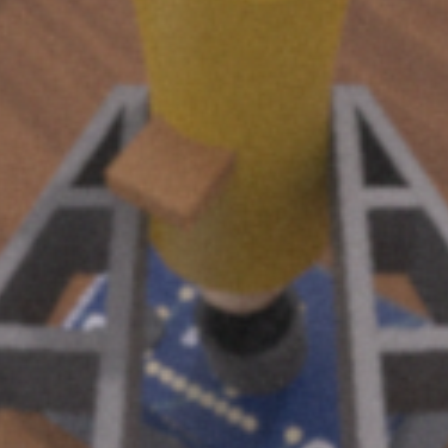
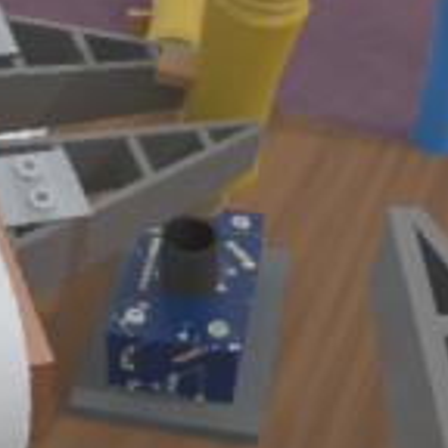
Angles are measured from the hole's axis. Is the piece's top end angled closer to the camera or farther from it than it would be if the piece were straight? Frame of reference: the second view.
It's angled closer to the camera.
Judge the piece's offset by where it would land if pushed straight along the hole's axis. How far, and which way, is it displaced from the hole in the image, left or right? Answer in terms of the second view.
2 mm right
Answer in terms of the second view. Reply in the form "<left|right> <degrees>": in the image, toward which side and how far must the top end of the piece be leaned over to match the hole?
left 9
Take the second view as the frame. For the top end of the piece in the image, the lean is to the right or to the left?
right
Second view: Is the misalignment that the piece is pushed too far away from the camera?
Yes
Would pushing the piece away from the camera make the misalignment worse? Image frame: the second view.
Yes
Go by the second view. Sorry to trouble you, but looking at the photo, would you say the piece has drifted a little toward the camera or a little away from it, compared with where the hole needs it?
away
